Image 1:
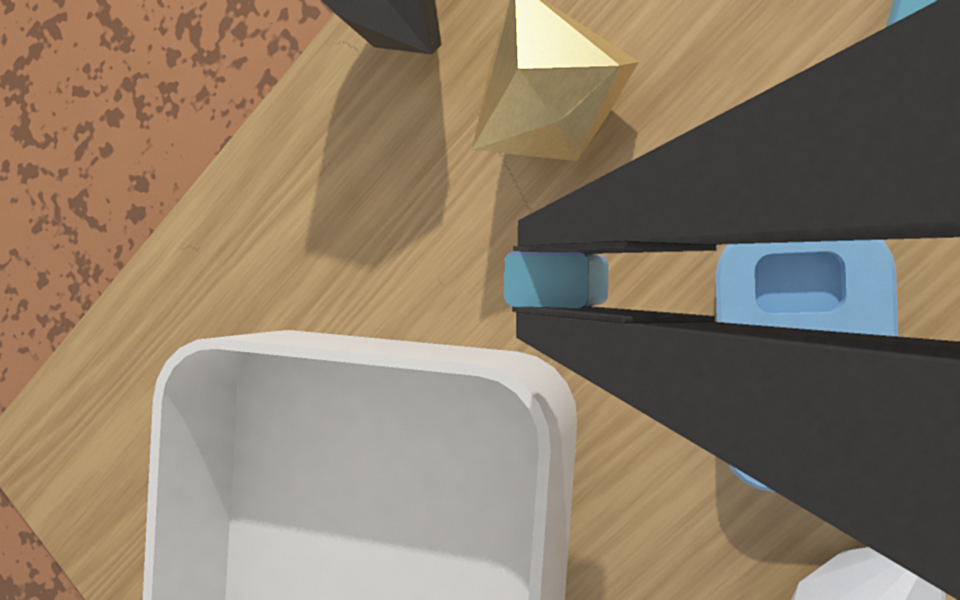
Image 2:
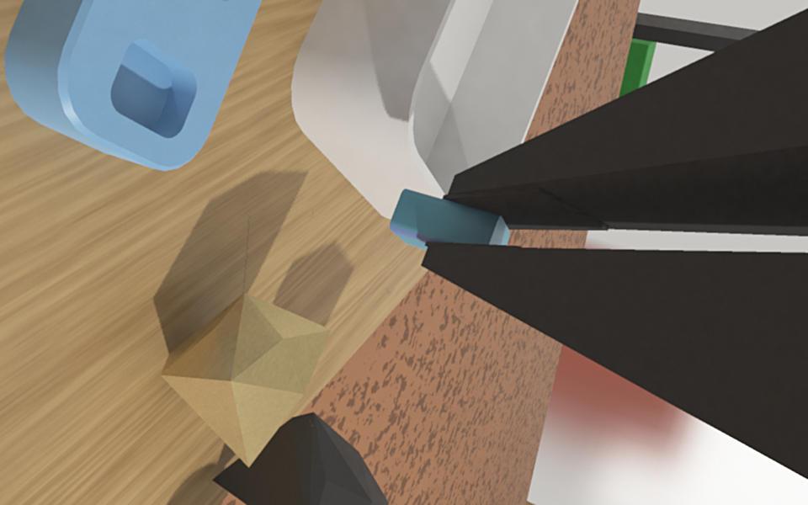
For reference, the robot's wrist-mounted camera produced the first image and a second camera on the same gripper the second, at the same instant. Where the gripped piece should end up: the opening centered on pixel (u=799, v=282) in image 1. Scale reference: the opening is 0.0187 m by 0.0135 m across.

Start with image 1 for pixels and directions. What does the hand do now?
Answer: Twist the gripped piece 3.2° counterclockwise, as seen from its rear end. Move the gripped piece 44.7 mm right. Then slide it straight in.
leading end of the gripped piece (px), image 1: [570, 279]
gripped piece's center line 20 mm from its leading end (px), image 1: [547, 279]
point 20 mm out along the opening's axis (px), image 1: [809, 282]
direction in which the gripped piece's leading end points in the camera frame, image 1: [0.31, -0.02, 0.95]
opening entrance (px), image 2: [156, 91]
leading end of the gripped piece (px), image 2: [405, 216]
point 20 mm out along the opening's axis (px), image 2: [245, 114]
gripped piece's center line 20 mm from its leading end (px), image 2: [491, 242]
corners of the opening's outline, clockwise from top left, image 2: [134, 30], [202, 78], [176, 144], [103, 105]
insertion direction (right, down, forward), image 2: [-0.88, -0.29, 0.39]
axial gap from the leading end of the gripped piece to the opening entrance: 34.4 mm
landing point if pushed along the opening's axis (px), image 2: [278, 178]
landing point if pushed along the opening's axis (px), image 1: [595, 280]
